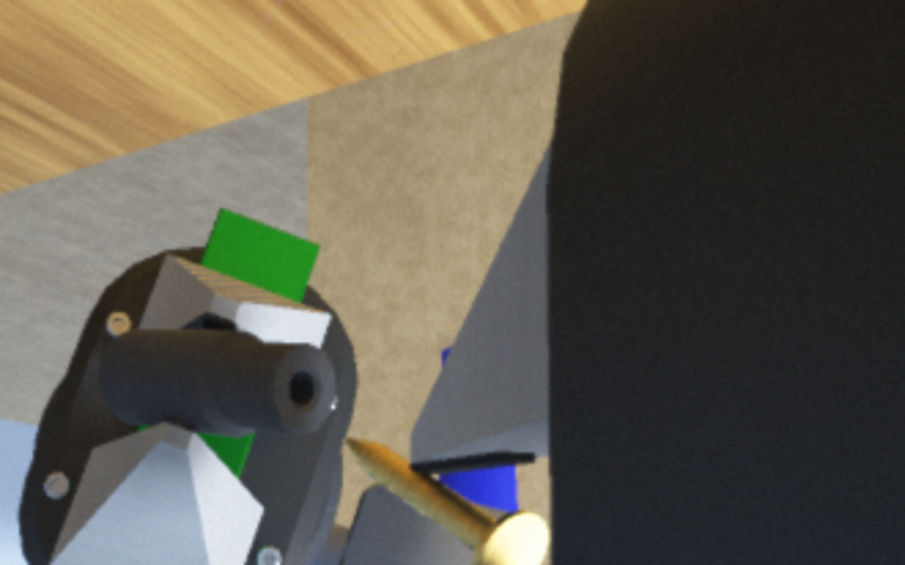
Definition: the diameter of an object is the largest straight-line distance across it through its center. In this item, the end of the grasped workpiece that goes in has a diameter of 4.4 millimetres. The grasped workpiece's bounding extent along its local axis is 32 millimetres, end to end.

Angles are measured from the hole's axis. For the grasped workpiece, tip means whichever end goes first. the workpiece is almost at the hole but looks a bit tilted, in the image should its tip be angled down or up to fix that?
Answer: its tip should be angled down.
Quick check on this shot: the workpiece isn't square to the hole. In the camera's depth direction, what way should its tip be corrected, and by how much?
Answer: Toward the camera, 8°
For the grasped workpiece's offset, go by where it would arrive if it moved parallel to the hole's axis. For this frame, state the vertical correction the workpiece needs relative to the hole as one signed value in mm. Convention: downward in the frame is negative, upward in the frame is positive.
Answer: +6 mm
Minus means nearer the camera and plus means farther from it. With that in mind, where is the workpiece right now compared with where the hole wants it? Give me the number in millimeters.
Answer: +1 mm
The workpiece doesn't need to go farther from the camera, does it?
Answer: No, it doesn't.
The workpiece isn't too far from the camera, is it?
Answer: Yes, it is.
